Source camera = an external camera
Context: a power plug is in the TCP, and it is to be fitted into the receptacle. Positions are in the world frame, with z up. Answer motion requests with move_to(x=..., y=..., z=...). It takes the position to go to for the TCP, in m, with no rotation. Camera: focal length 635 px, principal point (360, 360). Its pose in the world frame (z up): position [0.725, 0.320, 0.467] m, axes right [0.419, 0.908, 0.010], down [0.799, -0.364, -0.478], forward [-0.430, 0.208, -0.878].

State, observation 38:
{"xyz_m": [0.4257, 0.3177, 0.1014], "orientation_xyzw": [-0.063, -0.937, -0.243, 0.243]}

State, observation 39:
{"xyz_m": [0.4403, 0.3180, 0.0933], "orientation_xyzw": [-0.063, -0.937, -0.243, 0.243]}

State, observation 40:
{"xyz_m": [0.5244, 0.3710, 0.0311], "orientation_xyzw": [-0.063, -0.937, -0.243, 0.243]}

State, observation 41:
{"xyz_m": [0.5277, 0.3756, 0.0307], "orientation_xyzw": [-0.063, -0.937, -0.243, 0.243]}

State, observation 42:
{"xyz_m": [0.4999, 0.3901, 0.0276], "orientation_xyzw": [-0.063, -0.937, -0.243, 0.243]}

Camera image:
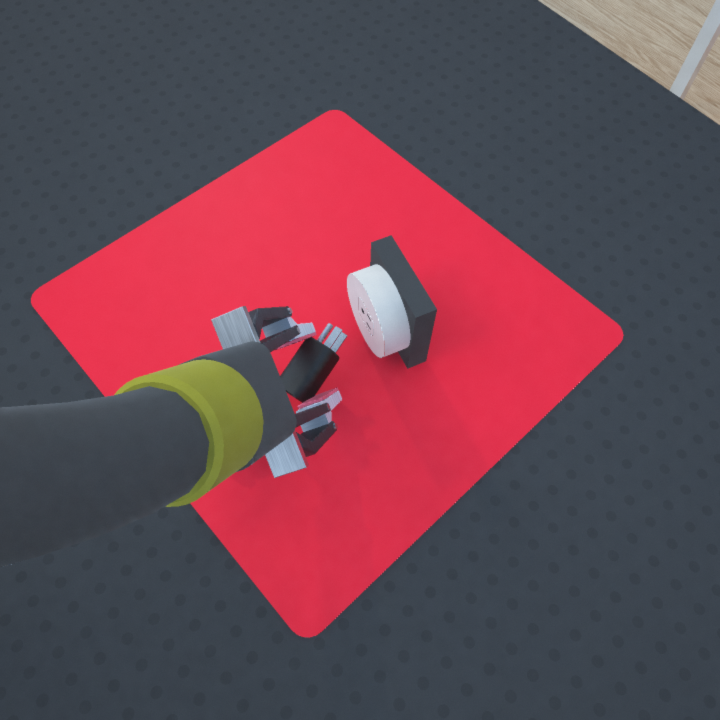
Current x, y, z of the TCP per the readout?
[0.4999, 0.3901, 0.0276]

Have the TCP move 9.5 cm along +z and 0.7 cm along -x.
move_to(x=0.4929, y=0.3901, z=0.1226)
